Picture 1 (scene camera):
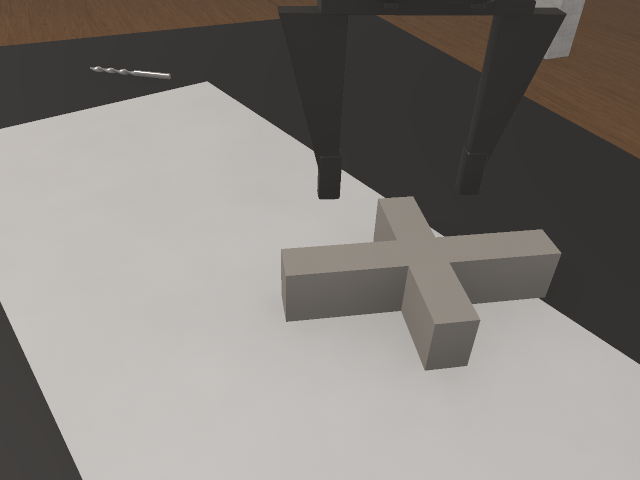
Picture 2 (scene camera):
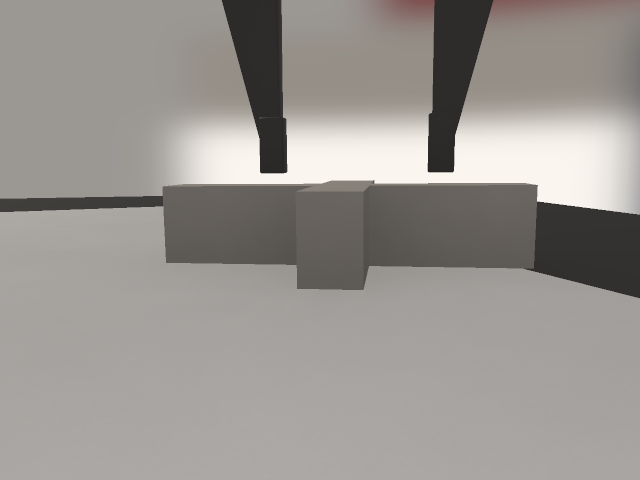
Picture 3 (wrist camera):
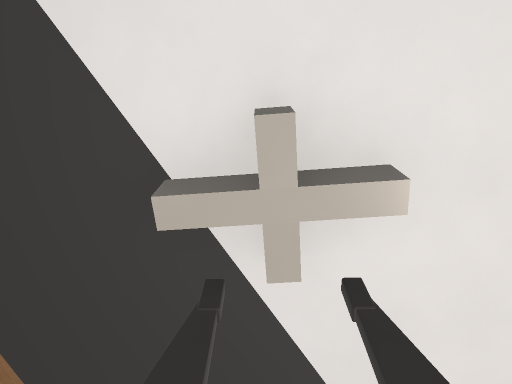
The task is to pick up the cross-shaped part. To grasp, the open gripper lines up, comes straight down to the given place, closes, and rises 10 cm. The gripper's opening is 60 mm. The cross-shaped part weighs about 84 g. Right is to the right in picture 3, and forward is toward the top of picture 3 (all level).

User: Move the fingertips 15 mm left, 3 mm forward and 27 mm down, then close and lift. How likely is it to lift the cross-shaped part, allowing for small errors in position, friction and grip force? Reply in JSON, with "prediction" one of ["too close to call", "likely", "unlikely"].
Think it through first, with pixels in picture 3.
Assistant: Open fingertips: [203, 253] and [304, 252]
Their height above the table: 2 mm
Way in: clear.
The fingers overlap it by 24 mm from their tips.
Width at the pads: 18 mm
Once gripped, the pads press on it head-on.
Weight: about 84 g
Center of mass: [278, 196], 40 mm horizontally from the middle of where it's gripped
The pads can hold that.
Answer: {"prediction": "likely"}

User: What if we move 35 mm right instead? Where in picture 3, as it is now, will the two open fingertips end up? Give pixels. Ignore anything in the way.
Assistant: [291, 285] and [408, 284]

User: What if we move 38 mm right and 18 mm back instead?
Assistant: [296, 314] and [409, 314]

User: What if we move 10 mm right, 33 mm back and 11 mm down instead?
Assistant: [245, 321] and [348, 320]

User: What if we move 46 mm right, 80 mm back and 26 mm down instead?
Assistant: [300, 363] and [390, 362]
